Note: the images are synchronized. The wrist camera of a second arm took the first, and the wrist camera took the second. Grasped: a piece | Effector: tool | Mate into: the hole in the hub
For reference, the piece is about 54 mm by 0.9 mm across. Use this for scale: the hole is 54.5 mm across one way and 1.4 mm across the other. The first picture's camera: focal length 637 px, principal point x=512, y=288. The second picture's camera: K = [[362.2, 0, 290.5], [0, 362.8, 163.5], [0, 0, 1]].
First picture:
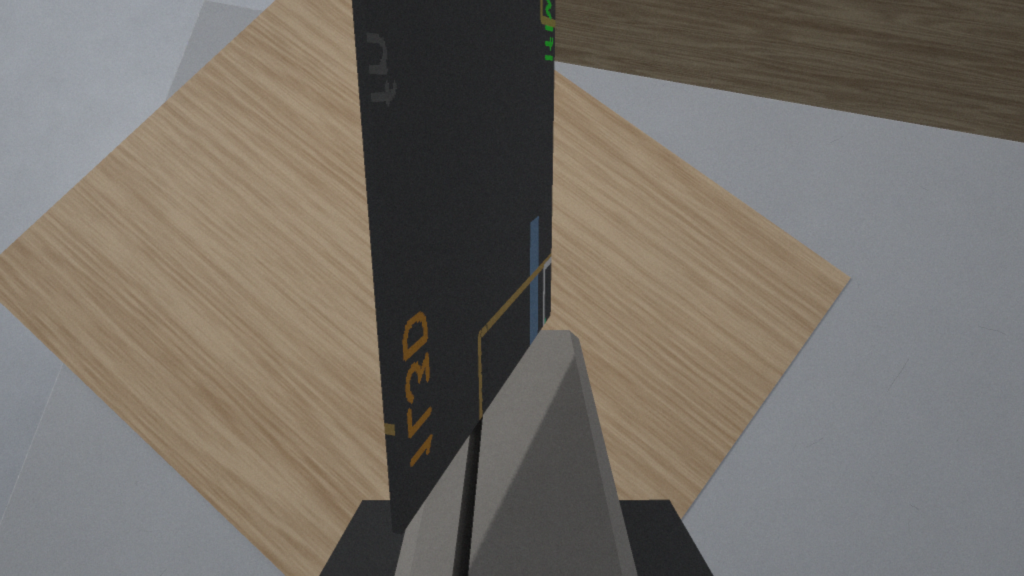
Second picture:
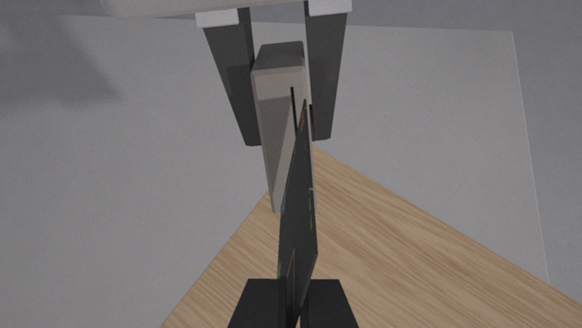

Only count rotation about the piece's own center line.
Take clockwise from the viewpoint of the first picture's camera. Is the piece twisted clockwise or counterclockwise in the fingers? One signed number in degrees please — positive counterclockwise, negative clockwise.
-11

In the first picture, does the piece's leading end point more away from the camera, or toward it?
away

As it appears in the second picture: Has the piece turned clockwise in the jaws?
yes
